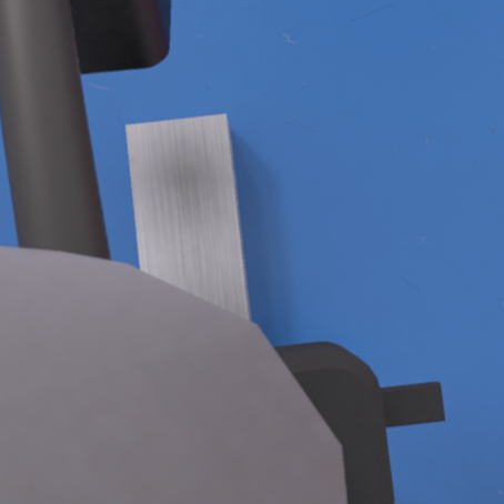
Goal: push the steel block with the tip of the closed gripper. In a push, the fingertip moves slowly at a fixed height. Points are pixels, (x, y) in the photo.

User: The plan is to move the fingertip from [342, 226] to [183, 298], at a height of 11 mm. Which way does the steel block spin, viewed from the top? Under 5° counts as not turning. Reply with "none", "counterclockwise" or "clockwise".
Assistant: clockwise

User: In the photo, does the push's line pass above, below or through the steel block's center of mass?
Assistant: Below it

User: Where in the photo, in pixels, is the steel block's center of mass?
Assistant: [190, 234]

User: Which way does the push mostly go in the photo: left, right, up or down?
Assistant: left
